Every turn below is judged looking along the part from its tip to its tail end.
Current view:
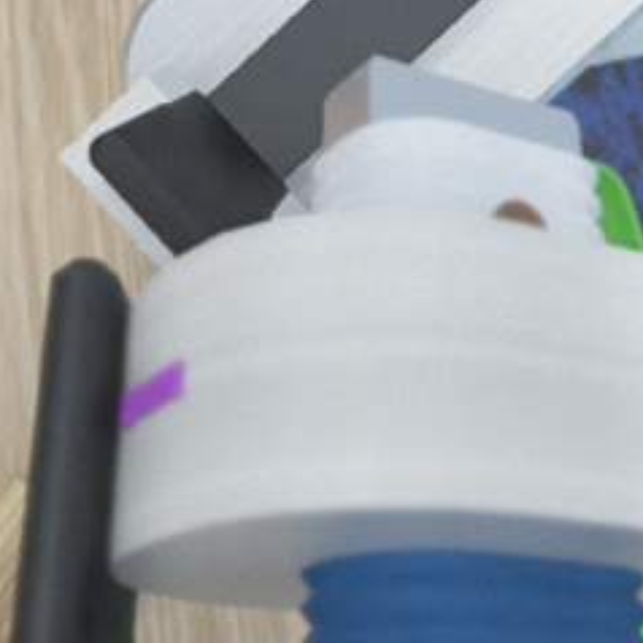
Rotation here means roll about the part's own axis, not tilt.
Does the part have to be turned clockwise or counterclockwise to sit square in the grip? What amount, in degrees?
31° clockwise
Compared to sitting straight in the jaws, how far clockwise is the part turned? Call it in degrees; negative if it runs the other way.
-31
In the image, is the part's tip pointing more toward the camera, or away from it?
Away
